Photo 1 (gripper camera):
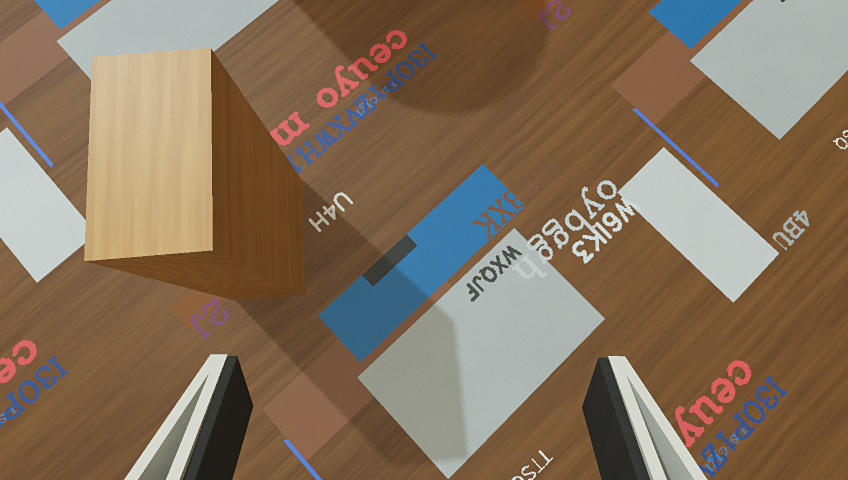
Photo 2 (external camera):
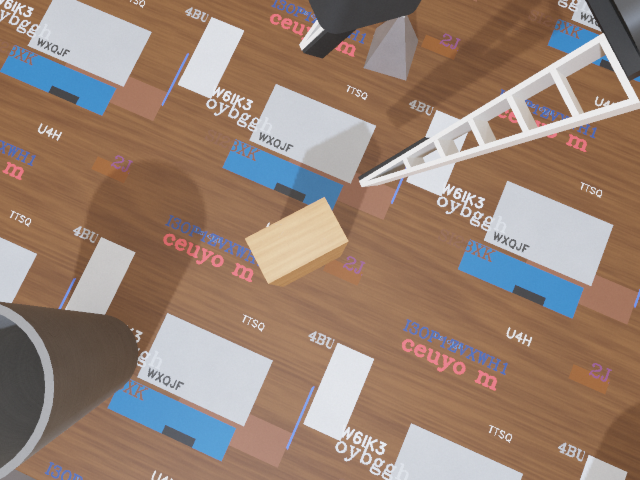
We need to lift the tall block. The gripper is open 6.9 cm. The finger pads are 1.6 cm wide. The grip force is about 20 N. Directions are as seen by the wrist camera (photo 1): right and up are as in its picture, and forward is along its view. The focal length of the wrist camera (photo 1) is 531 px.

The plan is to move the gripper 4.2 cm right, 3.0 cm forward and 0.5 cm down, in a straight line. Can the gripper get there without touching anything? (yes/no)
yes

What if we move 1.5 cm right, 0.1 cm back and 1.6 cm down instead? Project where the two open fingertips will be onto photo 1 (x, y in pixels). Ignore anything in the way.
(317, 463) and (664, 464)

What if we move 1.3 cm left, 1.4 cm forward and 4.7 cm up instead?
(210, 158) and (514, 160)

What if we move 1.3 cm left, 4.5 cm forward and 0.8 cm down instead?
(254, 367) and (495, 368)
